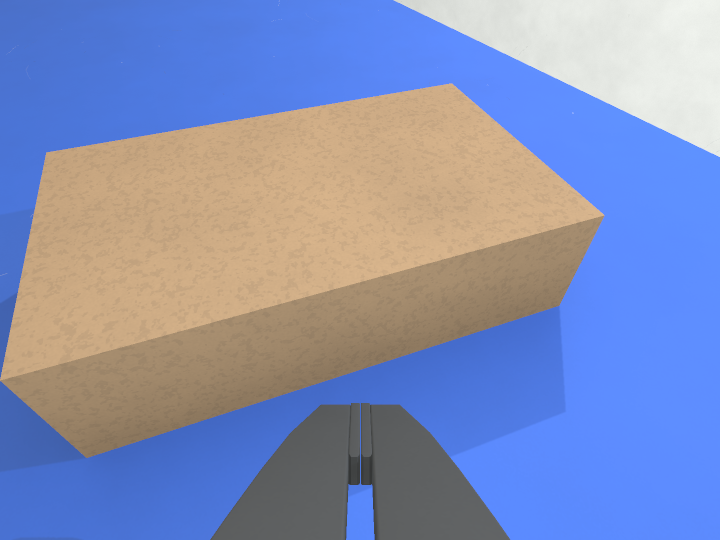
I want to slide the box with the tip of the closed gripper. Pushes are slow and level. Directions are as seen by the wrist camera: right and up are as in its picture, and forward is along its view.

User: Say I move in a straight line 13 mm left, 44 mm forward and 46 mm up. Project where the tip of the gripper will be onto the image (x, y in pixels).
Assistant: (319, 232)

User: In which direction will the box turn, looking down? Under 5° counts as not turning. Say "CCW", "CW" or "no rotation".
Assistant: no rotation
